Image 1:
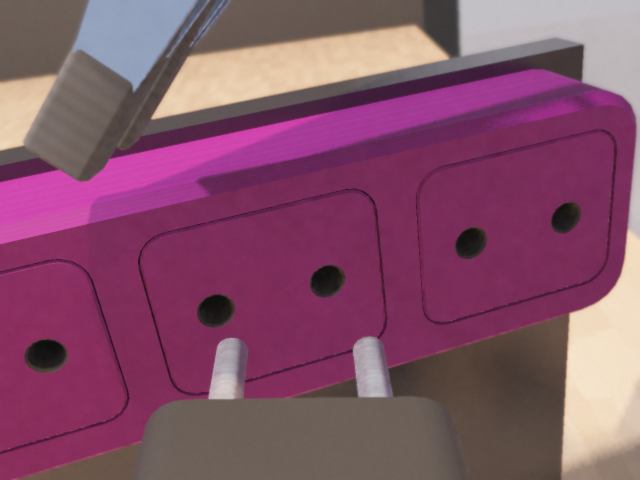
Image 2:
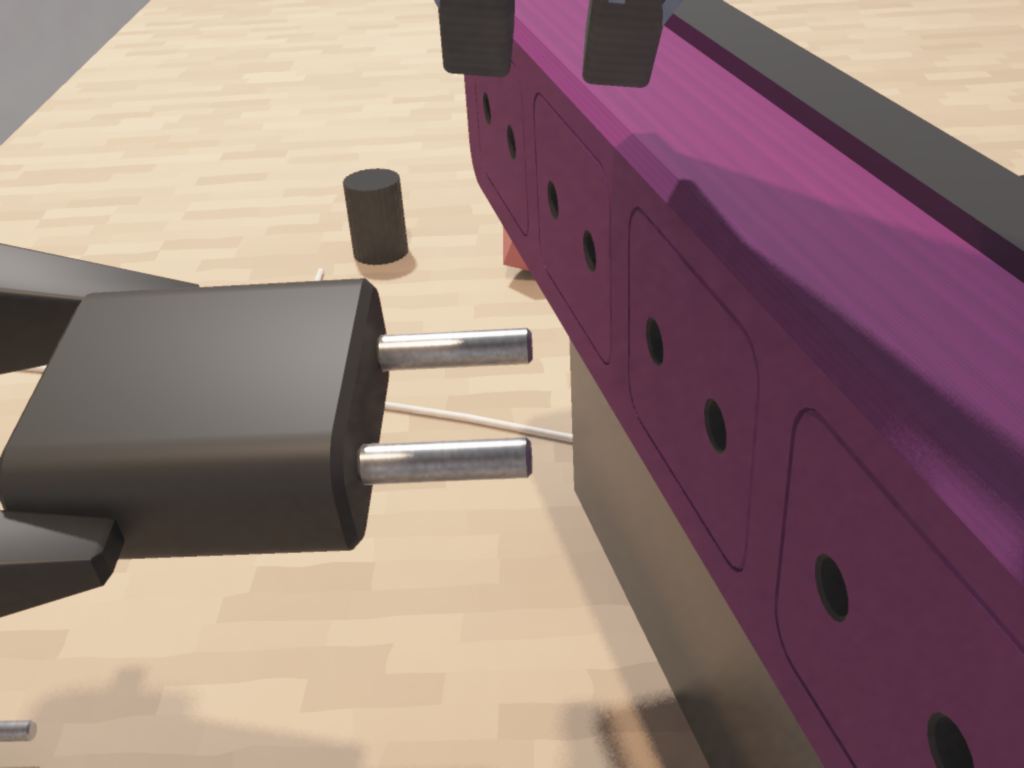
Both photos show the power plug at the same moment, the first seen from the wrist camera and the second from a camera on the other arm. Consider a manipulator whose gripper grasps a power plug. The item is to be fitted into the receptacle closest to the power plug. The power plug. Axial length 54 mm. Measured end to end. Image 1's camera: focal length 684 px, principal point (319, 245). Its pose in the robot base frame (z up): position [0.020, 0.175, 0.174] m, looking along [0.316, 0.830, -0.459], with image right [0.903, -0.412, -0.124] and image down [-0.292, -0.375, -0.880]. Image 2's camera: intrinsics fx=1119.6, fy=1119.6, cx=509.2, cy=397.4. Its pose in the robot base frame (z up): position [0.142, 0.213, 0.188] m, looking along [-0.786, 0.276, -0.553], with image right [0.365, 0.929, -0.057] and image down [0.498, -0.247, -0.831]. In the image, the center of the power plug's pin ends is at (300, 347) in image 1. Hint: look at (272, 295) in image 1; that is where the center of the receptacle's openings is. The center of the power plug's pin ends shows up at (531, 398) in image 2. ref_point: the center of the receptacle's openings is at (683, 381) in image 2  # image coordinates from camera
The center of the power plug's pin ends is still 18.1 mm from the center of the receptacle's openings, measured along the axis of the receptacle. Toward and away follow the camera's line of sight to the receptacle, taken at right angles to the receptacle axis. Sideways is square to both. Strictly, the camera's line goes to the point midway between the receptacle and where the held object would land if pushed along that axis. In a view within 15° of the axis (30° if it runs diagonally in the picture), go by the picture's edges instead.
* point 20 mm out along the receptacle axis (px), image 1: (306, 363)
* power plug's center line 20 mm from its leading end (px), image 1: (301, 453)
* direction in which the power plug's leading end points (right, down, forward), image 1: [-0.03, -0.48, 0.88]
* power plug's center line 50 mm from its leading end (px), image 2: (99, 418)
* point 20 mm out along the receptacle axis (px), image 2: (516, 413)
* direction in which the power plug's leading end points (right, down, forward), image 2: [1.00, -0.05, -0.06]
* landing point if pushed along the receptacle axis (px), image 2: (683, 370)
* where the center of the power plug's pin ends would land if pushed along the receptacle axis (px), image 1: (270, 288)

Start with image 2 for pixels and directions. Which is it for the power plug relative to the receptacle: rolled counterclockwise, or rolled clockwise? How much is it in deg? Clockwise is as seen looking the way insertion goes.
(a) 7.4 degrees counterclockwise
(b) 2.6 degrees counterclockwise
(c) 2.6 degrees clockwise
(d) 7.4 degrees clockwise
d

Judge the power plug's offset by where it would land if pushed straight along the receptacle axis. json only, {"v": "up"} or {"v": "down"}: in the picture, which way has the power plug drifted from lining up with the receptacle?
{"v": "up"}

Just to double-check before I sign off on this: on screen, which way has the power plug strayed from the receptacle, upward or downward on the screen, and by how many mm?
Upward, 1.3 mm

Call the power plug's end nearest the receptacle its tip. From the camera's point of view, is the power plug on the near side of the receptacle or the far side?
The near side.

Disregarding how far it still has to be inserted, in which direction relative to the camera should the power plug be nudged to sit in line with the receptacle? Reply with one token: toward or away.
away

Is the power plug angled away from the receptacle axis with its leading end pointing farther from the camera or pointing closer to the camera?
closer

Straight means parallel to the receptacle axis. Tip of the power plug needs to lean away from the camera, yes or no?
Yes

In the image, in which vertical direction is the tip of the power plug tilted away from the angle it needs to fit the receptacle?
Down

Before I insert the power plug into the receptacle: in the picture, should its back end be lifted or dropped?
Dropped

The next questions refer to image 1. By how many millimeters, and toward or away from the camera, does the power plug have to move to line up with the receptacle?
1.5 mm away from the camera.
